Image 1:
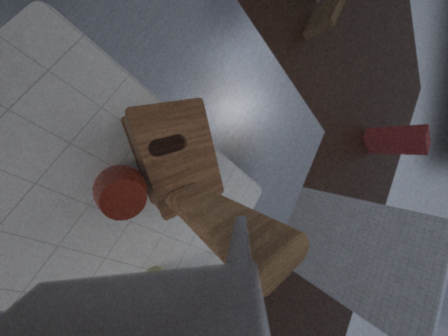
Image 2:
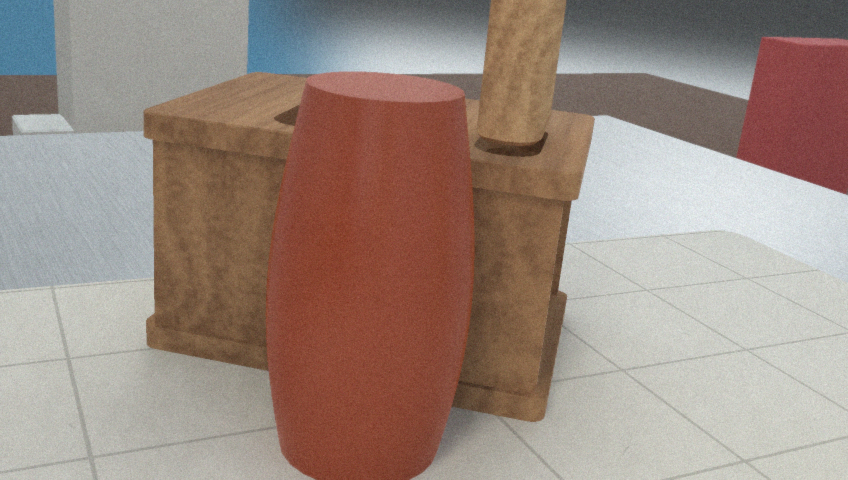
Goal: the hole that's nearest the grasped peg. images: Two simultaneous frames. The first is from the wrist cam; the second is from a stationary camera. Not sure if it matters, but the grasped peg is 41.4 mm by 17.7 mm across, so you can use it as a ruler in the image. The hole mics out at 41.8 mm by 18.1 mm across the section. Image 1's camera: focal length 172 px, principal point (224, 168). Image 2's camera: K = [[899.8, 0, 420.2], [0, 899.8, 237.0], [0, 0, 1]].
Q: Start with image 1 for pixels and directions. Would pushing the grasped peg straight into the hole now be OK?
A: Yes. It's lined up and straight, so push it straight in.

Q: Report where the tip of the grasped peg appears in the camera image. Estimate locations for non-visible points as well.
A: (184, 194)

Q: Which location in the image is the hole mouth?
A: (183, 194)

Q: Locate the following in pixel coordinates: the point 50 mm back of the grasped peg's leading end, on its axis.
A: (204, 208)

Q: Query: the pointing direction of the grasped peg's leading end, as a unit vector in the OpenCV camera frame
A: [-0.55, -0.12, 0.83]

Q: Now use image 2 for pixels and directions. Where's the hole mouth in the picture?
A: (512, 139)

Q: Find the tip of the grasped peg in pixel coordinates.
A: (513, 129)

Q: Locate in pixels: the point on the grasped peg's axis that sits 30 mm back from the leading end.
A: (527, 21)

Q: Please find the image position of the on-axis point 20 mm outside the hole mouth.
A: (521, 68)

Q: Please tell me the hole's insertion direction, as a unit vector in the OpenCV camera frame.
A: [-0.09, 0.94, 0.33]

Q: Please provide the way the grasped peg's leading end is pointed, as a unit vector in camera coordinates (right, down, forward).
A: [-0.09, 0.94, 0.34]

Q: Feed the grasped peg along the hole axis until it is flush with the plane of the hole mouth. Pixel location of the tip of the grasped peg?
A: (512, 139)

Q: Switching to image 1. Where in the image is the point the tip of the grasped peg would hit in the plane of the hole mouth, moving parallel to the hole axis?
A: (183, 194)

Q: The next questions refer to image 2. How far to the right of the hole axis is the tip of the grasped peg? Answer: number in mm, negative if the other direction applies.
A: 0
